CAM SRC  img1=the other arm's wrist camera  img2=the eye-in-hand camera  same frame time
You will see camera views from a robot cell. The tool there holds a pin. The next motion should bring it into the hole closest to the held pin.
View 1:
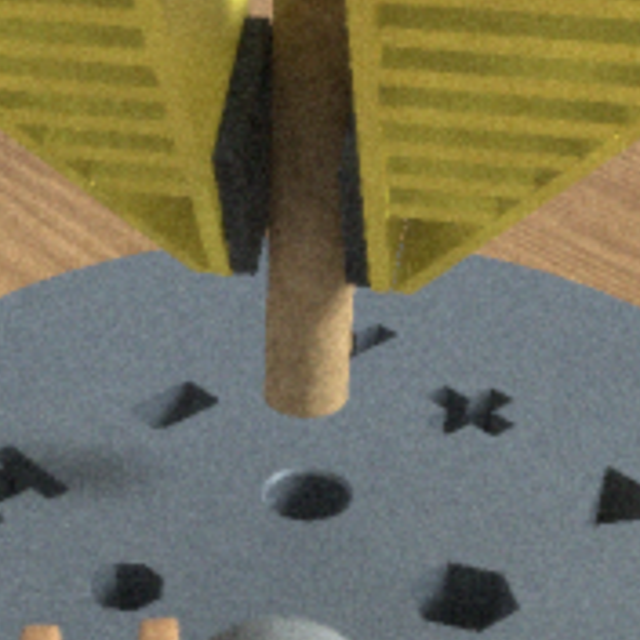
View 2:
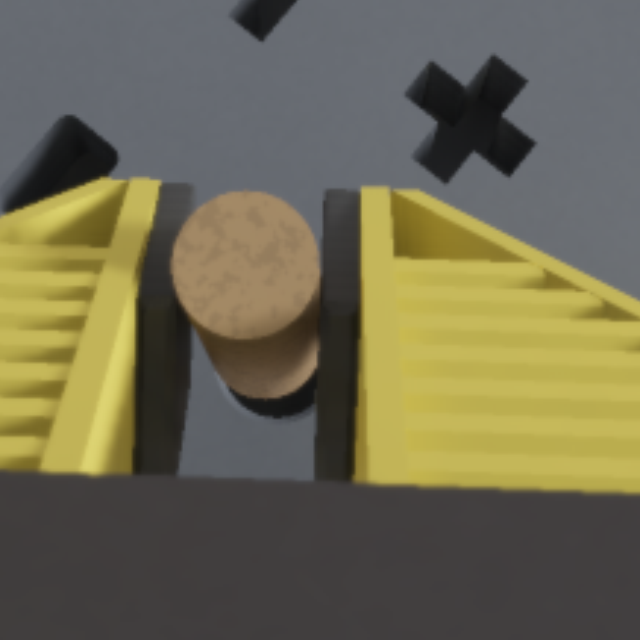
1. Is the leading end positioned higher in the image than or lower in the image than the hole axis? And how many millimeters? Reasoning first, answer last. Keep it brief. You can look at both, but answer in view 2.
Leading end at (264, 340), hole at (277, 360)
Gap along the axis ≈ 10.0 mm
Pushed straight in, it lands at (267, 355)
Its miss has a component of 4.3 px up in the image
Scale that way ≈ 15.39 px/mm
Offset = 4.3 / 15.39 = 0.3 mm
So: higher, 0.3 mm

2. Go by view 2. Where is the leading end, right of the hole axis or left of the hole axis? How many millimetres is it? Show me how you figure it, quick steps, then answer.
Leading end at (264, 340), hole at (277, 360)
Gap along the axis ≈ 10.0 mm
Pushed straight in, it lands at (267, 355)
Its miss has a component of 9.4 px left
Scale that way ≈ 15.1 px/mm
Offset = 9.4 / 15.1 = 0.6 mm
So: left, 0.6 mm

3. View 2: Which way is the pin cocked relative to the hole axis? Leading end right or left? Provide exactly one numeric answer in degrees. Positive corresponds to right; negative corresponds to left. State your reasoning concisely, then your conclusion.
Leading end at (264, 340)
30 mm back along its center line: (248, 277)
If it were straight, that would be at (252, 280)
The difference has a component of 4.0 px left
At about 19.9 px/mm, that's 4.0 / 19.9 = 0.2 mm
Its top leans asin(0.2 / 30) = 0° that way
So: 0

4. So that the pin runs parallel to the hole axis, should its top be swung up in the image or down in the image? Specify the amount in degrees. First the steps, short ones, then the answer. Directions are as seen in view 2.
Leading end at (264, 340)
30 mm back along its center line: (248, 277)
If it were straight, that would be at (252, 280)
The difference has a component of 2.3 px up in the image
At about 20.08 px/mm, that's 2.3 / 20.08 = 0.1 mm
Its top leans asin(0.1 / 30) = 0° that way
So: 0°

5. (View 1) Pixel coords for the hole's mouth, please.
(307, 493)

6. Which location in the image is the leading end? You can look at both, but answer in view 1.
(305, 395)

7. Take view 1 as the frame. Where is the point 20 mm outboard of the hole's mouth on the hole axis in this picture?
(317, 291)

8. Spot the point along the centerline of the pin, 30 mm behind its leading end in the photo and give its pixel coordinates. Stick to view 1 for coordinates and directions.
(320, 41)

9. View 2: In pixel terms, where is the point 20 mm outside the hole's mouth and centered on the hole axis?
(272, 328)

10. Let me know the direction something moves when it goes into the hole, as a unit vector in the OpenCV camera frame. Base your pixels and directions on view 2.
[-0.01, 0.28, 0.96]

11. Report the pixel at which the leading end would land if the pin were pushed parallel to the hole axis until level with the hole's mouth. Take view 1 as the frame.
(300, 491)
